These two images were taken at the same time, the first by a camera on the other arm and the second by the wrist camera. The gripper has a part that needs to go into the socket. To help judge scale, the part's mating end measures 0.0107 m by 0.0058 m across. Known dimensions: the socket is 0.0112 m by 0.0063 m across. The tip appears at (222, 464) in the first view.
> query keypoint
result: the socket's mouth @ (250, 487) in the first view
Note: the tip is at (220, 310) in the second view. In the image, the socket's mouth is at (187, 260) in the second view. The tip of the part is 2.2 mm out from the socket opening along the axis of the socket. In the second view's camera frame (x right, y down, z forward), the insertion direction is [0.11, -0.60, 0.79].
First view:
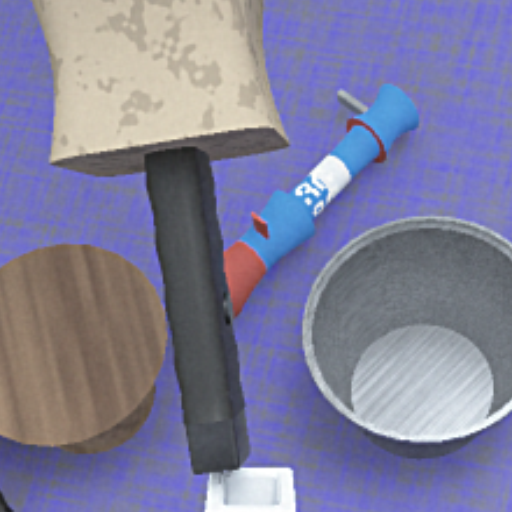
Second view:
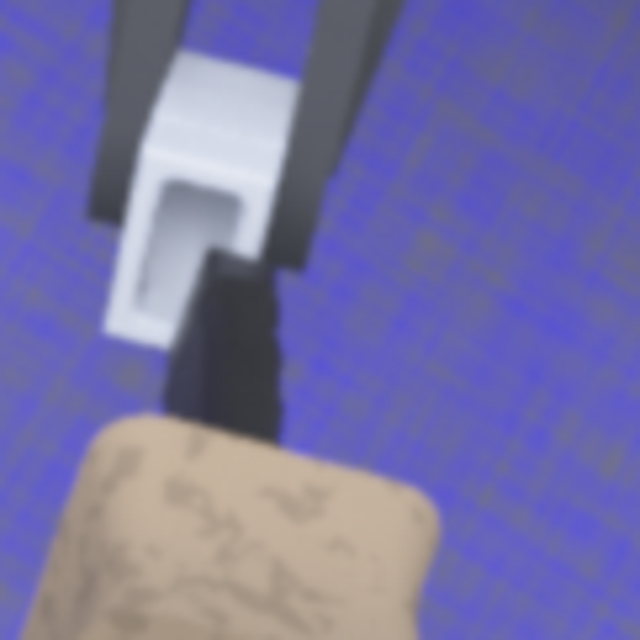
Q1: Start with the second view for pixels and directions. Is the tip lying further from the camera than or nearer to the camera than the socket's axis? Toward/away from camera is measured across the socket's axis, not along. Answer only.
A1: further
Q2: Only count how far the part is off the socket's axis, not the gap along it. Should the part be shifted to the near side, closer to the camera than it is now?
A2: Yes
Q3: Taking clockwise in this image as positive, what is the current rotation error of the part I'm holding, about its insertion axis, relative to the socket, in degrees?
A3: +6.4°
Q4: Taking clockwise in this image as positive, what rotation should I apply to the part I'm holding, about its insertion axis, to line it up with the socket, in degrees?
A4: -6.4°
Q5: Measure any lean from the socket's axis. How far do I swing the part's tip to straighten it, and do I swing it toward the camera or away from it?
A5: 8.3°, away from the camera
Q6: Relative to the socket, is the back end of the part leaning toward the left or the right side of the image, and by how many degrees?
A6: Toward the right side, 8.1 degrees
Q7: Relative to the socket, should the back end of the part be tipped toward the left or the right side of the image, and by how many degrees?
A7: Toward the left side, 8.1 degrees
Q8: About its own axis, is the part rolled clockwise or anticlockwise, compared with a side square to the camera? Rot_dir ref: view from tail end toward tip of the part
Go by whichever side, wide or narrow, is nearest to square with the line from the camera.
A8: clockwise
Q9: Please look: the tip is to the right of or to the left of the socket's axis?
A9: right
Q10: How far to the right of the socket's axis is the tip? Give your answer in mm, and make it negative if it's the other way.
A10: 3
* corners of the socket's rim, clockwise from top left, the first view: (225, 472), (276, 472), (277, 504), (223, 504)
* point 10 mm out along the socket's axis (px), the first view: (250, 405)
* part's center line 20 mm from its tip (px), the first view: (197, 293)
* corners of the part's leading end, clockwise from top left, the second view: (207, 243), (276, 264), (233, 373), (166, 354)
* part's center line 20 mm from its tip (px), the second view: (220, 467)
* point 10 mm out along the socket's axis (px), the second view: (172, 311)
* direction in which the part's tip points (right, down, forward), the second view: [0.01, -0.74, 0.68]
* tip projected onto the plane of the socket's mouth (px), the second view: (223, 299)
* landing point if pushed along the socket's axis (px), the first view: (223, 481)
